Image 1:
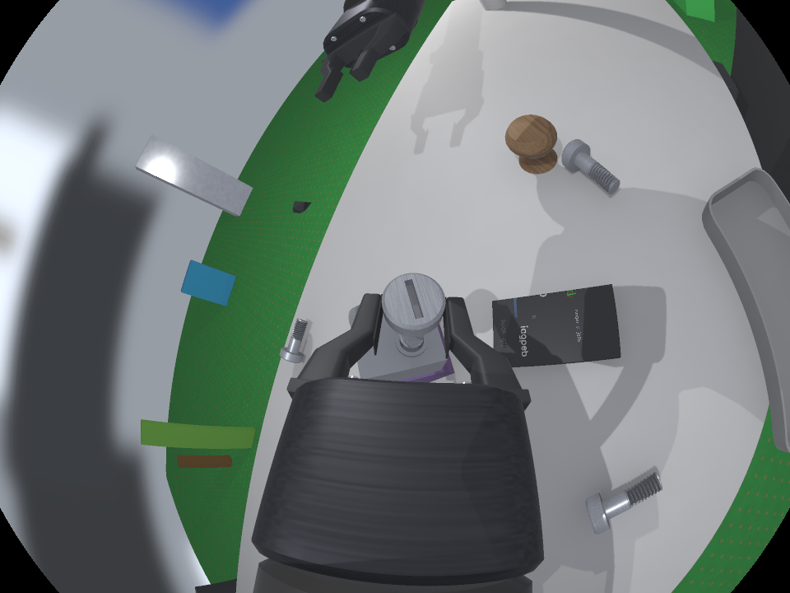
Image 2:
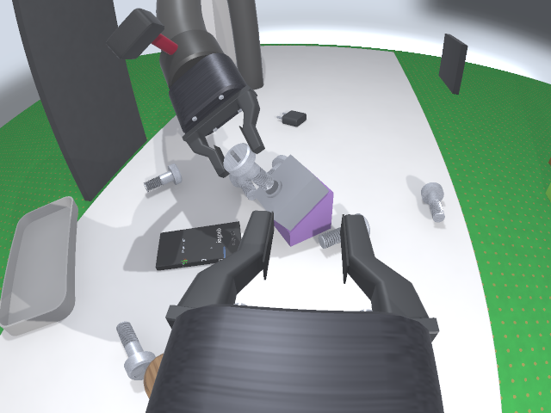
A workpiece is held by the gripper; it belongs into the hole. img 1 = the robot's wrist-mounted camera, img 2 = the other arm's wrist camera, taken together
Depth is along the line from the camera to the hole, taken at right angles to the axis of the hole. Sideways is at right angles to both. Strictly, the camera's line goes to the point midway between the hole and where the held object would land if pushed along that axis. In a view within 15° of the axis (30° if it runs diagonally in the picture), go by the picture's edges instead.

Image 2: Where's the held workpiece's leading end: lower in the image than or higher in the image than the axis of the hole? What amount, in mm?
0 mm
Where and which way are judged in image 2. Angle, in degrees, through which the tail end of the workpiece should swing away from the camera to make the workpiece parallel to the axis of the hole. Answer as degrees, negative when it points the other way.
0
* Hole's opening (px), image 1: [411, 340]
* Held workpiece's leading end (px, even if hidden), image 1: [412, 336]
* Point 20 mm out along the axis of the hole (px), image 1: [412, 329]
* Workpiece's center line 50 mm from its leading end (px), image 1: [413, 301]
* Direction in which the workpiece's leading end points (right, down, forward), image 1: [0.04, 0.47, 0.88]
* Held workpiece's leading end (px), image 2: [267, 184]
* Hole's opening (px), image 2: [271, 187]
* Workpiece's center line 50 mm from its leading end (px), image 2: [237, 157]
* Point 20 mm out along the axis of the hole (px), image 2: [260, 178]
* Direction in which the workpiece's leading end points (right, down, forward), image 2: [0.51, 0.41, 0.75]
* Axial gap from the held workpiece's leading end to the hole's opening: 7 mm
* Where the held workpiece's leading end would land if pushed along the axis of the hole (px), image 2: [271, 187]
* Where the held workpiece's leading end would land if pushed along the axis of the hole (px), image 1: [411, 340]
